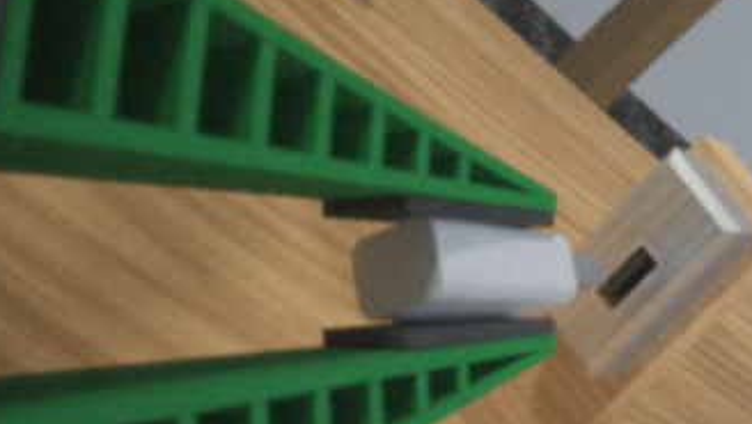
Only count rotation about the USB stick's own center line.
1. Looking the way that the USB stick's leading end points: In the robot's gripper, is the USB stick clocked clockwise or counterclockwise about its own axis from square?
Counterclockwise
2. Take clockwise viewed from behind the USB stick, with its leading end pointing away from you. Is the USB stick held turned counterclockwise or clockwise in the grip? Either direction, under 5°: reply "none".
Counterclockwise
